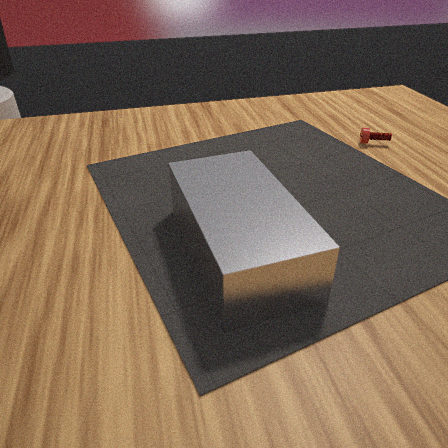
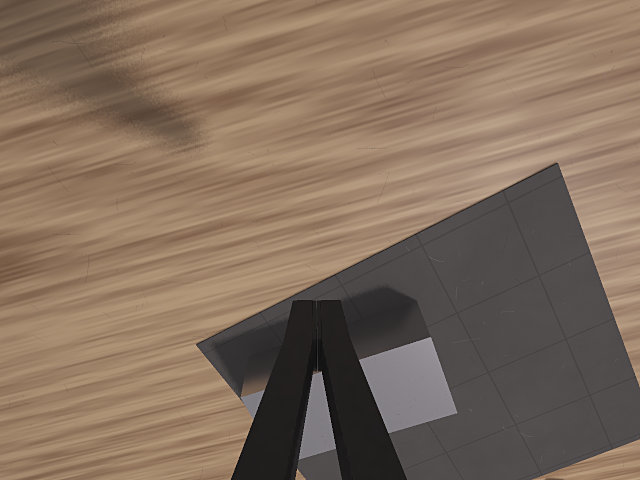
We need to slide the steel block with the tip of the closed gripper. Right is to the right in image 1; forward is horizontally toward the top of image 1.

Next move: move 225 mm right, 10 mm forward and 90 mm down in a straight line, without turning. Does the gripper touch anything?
No
